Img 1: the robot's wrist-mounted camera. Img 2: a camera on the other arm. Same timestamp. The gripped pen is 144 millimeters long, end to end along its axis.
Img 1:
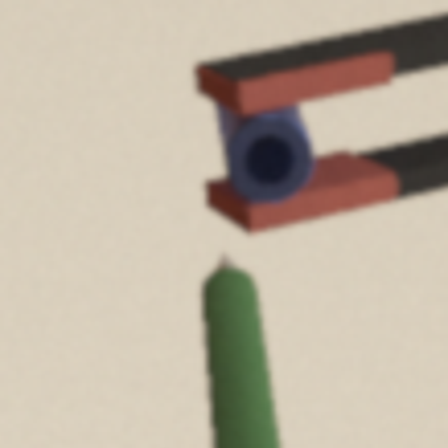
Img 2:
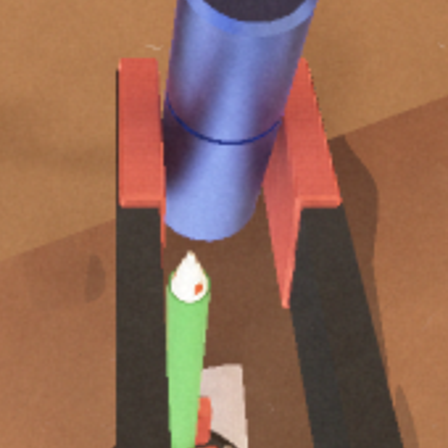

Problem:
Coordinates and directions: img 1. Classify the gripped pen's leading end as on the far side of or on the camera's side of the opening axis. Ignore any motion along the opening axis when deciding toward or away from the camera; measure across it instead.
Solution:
Far side
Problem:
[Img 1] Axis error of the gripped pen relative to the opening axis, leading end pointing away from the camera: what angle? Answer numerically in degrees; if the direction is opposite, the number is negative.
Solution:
-4
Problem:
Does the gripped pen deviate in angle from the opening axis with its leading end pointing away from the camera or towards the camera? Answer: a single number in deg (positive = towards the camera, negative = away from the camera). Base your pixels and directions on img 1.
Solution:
4
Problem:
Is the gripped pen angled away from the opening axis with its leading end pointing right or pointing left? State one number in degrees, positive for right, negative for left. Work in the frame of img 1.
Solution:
1
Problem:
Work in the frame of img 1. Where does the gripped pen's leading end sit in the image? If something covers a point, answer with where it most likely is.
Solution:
(224, 255)
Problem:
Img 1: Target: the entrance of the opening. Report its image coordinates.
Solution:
(269, 160)
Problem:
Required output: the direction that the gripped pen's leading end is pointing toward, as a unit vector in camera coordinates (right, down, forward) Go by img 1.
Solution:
[-0.02, -0.57, 0.82]
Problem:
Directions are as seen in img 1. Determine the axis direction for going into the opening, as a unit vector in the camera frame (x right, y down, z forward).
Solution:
[-0.02, -0.52, 0.86]
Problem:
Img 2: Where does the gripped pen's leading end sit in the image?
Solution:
(191, 253)
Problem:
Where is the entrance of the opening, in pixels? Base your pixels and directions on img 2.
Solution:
(204, 194)
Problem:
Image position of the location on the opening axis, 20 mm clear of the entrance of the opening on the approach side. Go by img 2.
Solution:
(191, 252)
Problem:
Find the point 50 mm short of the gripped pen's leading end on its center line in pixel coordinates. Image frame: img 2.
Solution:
(185, 348)
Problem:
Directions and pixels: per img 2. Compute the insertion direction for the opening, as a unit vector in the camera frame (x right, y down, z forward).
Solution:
[0.05, -0.56, -0.83]
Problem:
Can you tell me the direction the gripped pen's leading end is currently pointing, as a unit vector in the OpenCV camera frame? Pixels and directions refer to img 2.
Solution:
[-0.02, -0.55, -0.83]
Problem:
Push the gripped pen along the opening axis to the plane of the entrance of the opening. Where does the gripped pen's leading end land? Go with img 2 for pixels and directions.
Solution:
(215, 137)
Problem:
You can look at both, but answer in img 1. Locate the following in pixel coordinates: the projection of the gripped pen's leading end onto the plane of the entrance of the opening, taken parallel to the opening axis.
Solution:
(213, 179)
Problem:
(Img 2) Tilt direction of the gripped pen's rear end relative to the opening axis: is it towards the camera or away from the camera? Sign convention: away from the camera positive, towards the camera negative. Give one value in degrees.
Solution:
1
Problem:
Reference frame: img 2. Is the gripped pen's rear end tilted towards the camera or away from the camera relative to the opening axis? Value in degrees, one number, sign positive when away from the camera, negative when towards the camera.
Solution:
1
